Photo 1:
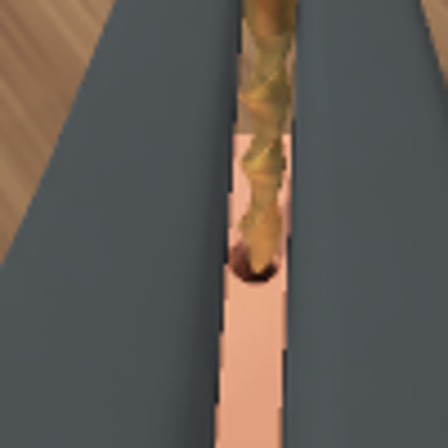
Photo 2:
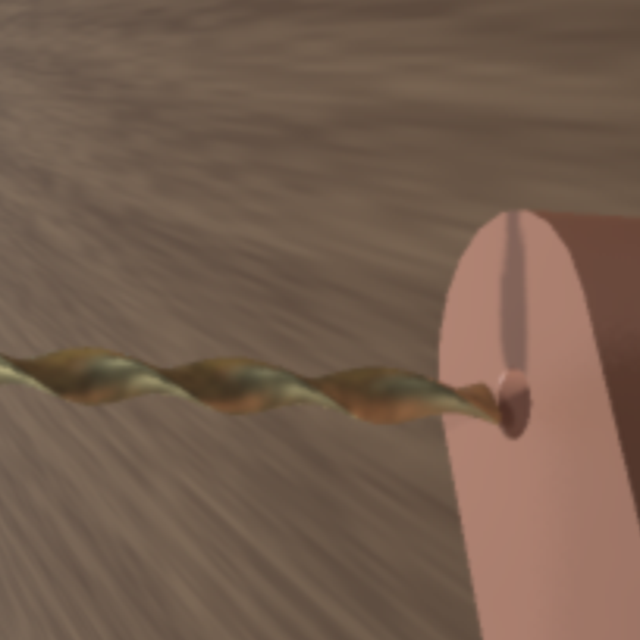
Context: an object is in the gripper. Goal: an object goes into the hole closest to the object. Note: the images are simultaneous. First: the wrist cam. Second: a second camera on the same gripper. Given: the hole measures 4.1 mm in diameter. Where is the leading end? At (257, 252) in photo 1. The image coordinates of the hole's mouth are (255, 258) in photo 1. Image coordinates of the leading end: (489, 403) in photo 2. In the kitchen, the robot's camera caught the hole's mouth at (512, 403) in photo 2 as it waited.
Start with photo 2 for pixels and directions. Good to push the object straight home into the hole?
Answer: Yes. It's lined up and straight, so guide it straight in.

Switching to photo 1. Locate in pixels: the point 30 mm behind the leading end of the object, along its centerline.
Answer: (269, 19)

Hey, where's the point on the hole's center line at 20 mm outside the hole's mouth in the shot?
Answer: (262, 115)

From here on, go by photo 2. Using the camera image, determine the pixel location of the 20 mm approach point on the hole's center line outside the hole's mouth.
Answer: (173, 380)

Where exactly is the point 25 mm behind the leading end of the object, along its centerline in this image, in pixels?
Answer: (64, 374)

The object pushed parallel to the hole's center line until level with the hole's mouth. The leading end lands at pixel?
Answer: (515, 405)

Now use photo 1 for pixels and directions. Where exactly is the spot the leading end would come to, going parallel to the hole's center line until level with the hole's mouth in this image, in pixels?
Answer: (257, 262)
